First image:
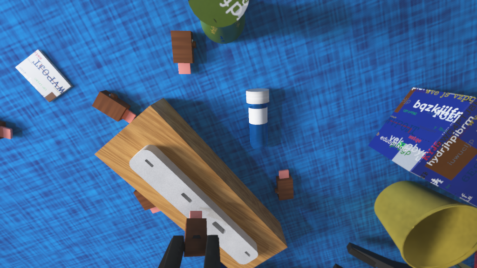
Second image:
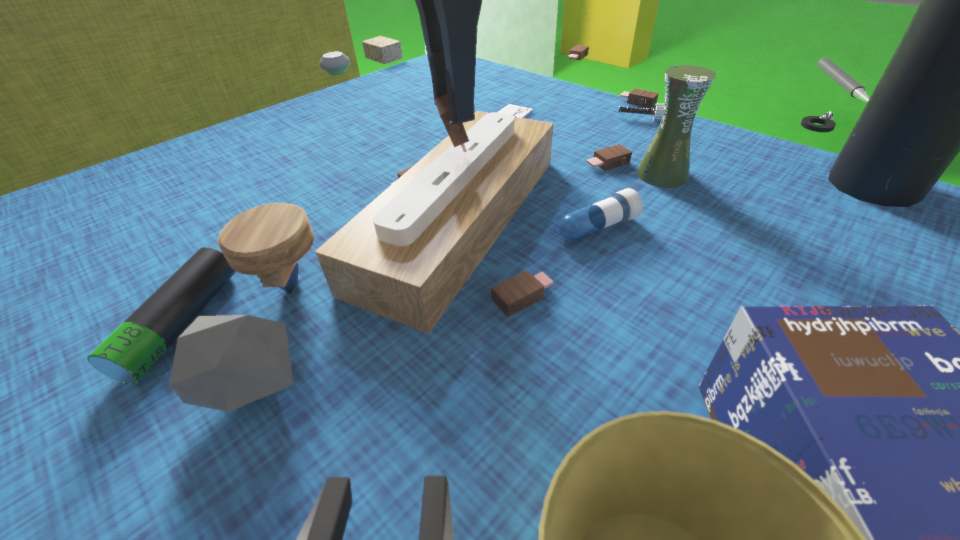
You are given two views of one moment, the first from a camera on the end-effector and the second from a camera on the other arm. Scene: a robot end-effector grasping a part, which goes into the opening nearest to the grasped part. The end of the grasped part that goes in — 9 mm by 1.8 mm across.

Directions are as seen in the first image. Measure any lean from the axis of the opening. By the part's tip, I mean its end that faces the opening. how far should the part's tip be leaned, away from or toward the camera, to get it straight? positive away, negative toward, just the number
+17°
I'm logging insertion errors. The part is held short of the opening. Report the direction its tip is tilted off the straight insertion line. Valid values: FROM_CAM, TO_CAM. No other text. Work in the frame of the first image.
TO_CAM
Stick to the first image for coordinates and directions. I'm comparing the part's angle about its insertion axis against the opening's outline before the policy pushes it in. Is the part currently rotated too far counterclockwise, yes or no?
Yes.
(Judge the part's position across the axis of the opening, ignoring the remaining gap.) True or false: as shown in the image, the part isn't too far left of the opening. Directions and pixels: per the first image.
True
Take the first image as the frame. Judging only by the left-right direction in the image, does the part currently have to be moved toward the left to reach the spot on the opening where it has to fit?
Yes
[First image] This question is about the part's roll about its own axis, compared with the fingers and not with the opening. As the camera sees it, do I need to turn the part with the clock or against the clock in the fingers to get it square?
against
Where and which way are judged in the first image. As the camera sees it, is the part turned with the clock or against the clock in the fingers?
with
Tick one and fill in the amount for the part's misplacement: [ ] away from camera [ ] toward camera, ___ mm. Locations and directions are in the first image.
Away from camera, 6.6 mm
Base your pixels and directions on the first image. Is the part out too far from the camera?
Yes
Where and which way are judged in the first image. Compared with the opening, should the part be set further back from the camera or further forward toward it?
Further forward
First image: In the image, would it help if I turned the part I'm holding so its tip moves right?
Yes
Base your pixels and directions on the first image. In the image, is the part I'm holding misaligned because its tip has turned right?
No
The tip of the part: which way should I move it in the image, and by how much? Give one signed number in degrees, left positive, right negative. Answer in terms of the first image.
-12°
